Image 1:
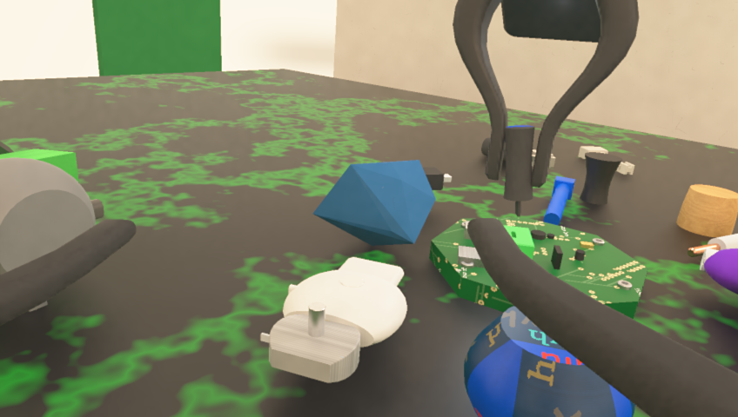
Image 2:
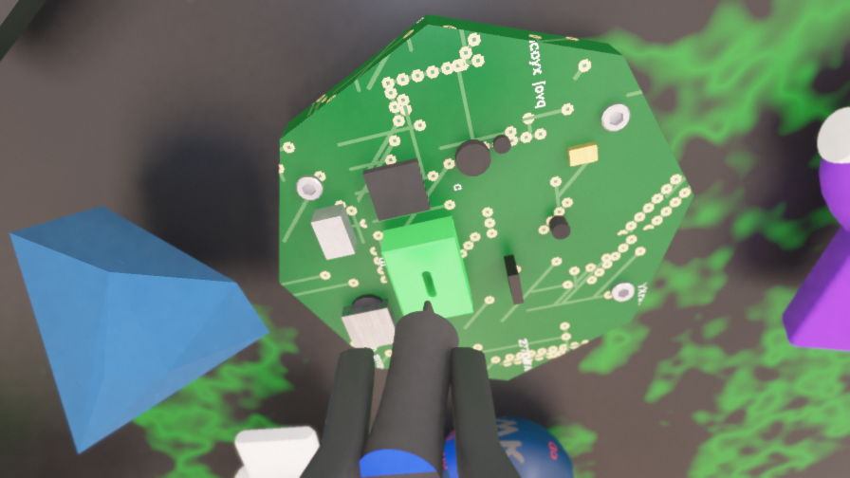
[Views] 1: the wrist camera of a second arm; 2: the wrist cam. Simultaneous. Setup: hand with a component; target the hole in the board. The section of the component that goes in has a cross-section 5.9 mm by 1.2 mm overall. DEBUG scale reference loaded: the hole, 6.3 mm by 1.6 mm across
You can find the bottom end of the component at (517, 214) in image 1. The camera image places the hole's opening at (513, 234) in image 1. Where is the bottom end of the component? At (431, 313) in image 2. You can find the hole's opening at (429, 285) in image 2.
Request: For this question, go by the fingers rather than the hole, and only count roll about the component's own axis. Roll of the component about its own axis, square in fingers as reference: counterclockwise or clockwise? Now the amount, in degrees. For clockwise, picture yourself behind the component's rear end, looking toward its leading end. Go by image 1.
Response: Counterclockwise, 17°
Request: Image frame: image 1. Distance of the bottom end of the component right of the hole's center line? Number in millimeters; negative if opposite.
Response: 0.2
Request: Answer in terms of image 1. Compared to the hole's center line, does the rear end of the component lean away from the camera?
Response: Yes
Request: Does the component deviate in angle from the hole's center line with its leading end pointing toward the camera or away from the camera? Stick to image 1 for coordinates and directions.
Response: Toward
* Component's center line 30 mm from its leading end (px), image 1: (519, 134)
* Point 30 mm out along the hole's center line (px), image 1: (527, 157)
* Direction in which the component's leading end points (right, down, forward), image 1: [0.05, 0.97, 0.24]
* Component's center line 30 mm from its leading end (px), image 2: (402, 462)
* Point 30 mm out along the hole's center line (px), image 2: (434, 419)
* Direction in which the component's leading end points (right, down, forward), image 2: [0.14, -0.51, 0.85]
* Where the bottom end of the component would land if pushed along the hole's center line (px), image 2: (430, 284)
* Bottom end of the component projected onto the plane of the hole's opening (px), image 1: (514, 234)
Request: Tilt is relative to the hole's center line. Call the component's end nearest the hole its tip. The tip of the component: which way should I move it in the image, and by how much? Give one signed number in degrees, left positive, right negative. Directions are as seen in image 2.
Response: 9°
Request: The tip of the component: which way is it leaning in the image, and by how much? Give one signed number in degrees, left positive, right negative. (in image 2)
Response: -9°
